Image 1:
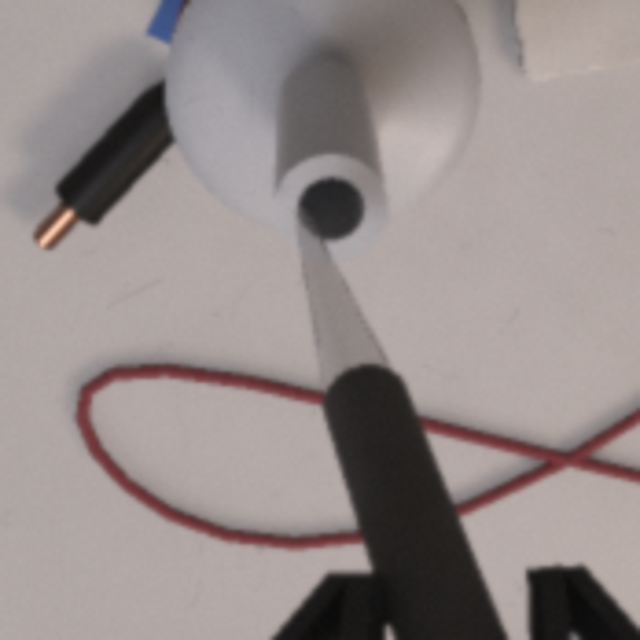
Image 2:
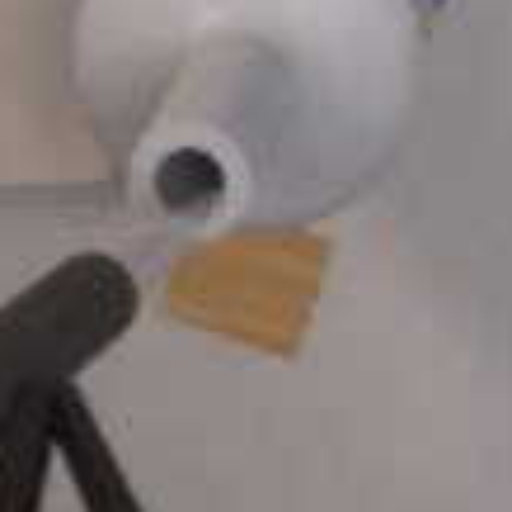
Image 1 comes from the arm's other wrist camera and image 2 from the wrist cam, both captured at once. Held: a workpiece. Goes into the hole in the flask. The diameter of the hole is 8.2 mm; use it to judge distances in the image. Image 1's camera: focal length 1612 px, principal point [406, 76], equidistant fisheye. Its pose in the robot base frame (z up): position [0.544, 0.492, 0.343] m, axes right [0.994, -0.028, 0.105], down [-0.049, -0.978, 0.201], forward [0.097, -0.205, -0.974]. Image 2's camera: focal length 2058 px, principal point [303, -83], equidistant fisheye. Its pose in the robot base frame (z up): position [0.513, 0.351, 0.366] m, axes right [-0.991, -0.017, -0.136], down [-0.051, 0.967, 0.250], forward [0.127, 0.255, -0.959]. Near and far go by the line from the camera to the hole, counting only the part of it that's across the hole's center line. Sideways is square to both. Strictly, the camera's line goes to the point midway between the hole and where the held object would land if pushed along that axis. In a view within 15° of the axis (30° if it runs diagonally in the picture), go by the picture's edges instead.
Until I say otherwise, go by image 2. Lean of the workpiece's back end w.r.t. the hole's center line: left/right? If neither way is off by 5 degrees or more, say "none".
left

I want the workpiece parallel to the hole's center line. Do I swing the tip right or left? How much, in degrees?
left, 9 degrees

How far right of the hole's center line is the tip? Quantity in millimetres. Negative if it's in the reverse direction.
+4

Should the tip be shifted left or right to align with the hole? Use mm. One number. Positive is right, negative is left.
-4

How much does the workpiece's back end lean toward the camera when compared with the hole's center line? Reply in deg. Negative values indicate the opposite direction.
+2

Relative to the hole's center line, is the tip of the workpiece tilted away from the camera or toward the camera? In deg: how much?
away, 2 degrees

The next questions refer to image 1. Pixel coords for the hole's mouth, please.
[331, 209]

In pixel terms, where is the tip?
[299, 210]

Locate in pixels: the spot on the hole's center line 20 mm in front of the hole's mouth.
[335, 273]

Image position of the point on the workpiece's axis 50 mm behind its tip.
[379, 441]

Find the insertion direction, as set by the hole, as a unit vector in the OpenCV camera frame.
[-0.07, -0.27, 0.96]

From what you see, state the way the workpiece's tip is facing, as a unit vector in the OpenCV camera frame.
[-0.21, -0.35, 0.91]

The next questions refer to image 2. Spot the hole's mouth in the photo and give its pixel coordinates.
[189, 182]

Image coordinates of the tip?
[221, 195]

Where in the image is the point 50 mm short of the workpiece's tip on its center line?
[68, 317]

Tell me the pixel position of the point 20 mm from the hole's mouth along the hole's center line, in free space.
[160, 242]

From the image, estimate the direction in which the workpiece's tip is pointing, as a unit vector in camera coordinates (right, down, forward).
[0.23, -0.08, 0.97]

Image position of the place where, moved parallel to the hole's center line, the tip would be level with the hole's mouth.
[223, 190]

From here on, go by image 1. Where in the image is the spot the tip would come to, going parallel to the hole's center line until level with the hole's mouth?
[299, 205]
